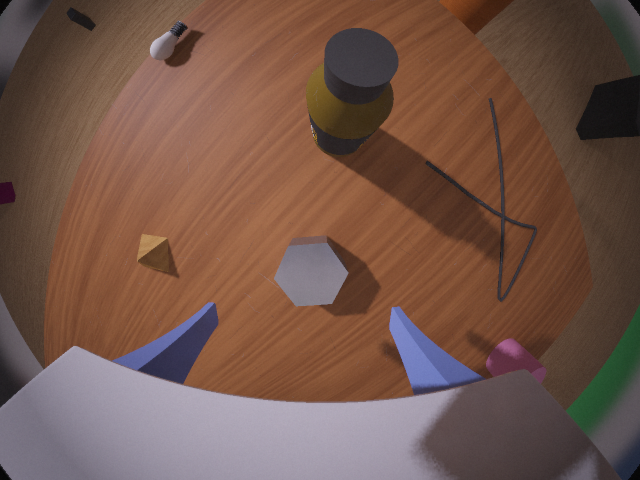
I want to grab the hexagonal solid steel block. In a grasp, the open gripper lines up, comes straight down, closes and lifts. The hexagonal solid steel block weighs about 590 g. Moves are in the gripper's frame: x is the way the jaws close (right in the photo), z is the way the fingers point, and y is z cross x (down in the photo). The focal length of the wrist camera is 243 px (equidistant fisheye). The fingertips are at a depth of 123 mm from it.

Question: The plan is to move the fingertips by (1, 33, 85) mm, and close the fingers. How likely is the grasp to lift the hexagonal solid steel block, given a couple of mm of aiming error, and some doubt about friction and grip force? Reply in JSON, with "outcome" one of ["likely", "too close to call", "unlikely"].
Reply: {"outcome": "too close to call"}

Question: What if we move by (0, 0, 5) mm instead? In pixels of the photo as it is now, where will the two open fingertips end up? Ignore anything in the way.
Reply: (220, 308) and (388, 312)

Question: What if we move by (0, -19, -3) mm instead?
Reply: (209, 284) and (396, 288)
